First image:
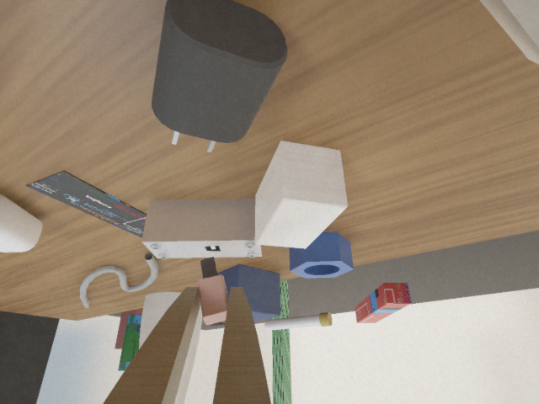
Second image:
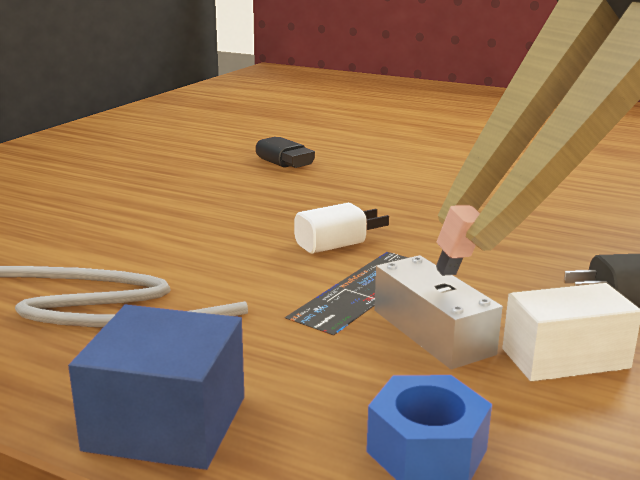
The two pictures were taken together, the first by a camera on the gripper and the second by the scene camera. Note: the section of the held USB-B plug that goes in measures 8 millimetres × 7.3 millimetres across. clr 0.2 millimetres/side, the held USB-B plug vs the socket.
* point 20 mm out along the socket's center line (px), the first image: (209, 285)
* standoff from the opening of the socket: 7 mm
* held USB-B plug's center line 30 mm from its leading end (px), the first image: (217, 316)
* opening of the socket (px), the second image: (444, 287)
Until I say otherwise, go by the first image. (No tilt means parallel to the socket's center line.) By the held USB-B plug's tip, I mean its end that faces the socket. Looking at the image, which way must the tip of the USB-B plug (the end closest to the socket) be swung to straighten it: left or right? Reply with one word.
right
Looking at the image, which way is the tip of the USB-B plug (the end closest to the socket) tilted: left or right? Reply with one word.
left
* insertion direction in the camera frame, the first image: [-0.01, -0.88, 0.48]
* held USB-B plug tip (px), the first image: (207, 261)
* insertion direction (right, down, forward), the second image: [-0.01, 0.92, 0.39]
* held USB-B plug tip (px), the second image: (444, 270)
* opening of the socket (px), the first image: (212, 248)
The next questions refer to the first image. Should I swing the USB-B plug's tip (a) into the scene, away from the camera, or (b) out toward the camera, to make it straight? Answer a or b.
b
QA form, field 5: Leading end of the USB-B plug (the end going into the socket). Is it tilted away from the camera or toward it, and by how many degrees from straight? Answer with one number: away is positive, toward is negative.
11°
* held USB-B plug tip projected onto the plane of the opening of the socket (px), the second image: (443, 285)
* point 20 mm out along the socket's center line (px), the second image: (447, 247)
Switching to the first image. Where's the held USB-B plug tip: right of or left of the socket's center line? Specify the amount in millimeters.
left, 2 mm
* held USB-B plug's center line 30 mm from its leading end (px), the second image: (467, 215)
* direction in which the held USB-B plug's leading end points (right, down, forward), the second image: [-0.25, 0.82, 0.52]
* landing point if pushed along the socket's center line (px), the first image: (208, 248)
